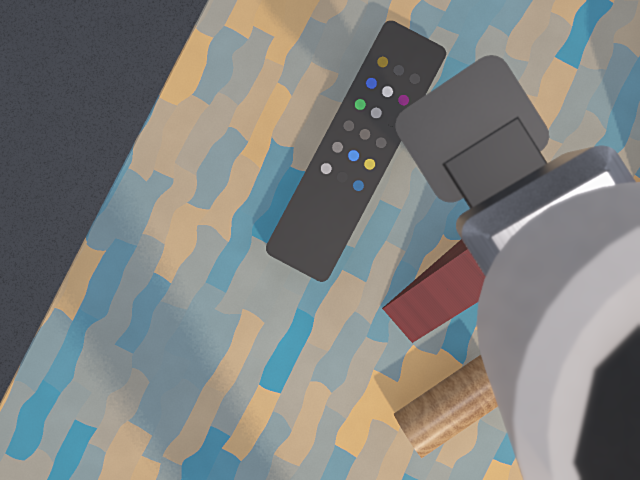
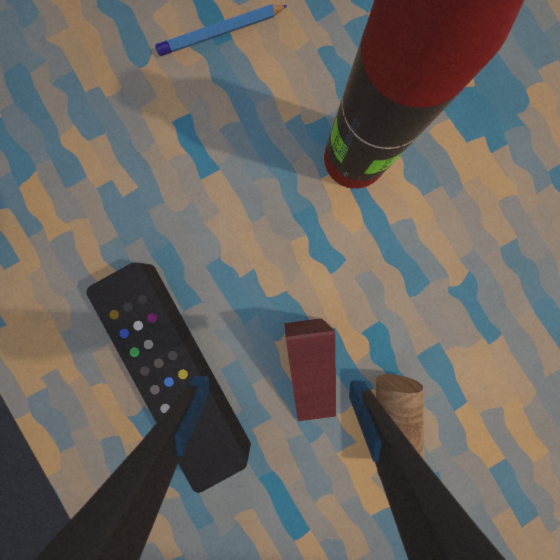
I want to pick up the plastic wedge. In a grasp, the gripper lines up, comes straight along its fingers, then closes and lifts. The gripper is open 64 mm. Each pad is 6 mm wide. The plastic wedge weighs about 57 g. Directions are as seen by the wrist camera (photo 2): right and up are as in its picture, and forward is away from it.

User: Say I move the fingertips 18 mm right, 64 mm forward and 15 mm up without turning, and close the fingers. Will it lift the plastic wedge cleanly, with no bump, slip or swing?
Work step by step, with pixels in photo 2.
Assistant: Open fingertips: [260, 323] and [347, 325]
Their height above the table: 20 mm
Way in: clear.
The fingers overlap it by 27 mm from their tips.
Width at the pads: 32 mm
Once gripped, the pads press on it about 5° from head-on.
Weight: about 57 g
Center of mass: [310, 361]
The pads can hold that.
Answer: Yes

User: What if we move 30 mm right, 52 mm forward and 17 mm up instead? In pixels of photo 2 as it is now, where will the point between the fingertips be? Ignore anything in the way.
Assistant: [322, 326]

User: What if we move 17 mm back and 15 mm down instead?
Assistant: [279, 447]

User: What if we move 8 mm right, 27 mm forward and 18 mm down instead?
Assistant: [293, 395]

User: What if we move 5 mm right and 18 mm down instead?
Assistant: [289, 426]

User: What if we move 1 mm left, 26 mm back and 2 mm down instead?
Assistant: [276, 428]

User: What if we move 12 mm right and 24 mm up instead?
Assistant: [305, 333]

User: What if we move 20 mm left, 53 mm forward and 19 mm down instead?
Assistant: [251, 377]

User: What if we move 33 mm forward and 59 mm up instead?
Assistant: [279, 262]
